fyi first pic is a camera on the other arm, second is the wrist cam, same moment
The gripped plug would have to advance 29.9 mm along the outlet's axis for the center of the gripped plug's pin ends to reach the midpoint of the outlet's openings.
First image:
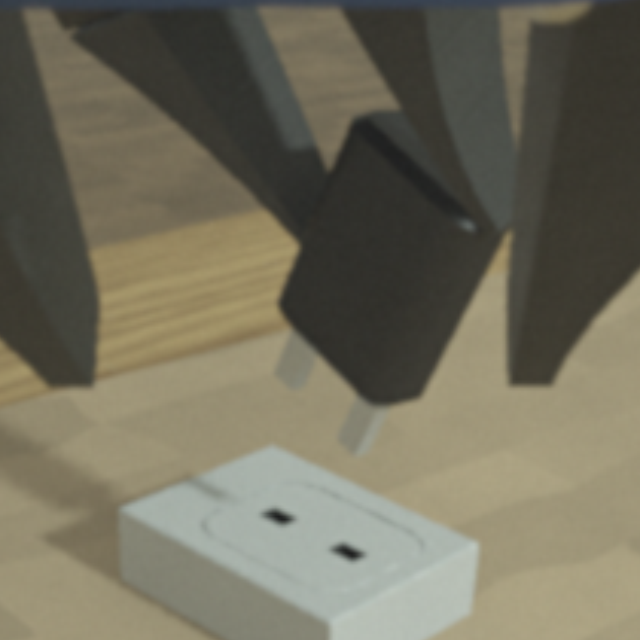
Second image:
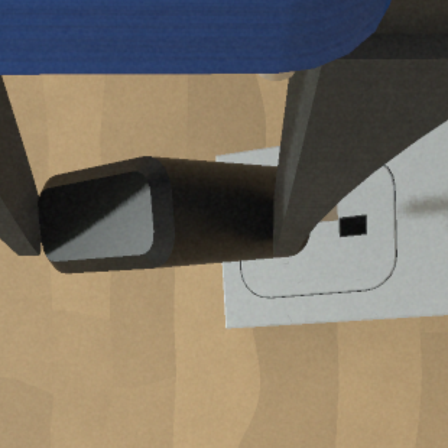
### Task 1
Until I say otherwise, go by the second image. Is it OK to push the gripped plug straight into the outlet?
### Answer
No. Swing the gripped plug's rear end 21 deg right and 6 deg toward the top of the picture, pivoting on its tip. Roll it 3 deg counterclockwise, as seen from its rear end. Then guide it straight in.

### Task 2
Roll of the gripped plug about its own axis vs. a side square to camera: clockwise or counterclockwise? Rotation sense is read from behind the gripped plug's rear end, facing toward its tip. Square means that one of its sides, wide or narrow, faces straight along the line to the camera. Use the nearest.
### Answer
counterclockwise
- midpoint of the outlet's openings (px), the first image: (312, 534)
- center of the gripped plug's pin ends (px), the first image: (319, 414)
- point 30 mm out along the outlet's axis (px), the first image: (318, 413)
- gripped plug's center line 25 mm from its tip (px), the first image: (362, 321)
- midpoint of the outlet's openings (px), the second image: (314, 230)
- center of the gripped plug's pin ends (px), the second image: (288, 217)
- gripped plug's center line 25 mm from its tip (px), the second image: (224, 218)
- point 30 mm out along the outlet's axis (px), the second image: (289, 217)
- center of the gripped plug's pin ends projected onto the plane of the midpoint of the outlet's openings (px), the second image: (313, 230)
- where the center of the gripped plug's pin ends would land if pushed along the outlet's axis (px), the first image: (313, 534)

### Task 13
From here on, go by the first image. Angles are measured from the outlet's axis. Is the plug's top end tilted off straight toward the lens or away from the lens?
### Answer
Toward the lens, 11 degrees.

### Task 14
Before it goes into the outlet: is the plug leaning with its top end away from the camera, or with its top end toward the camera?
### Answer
toward

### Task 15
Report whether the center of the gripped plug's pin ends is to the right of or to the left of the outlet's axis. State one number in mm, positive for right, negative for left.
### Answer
+0.1
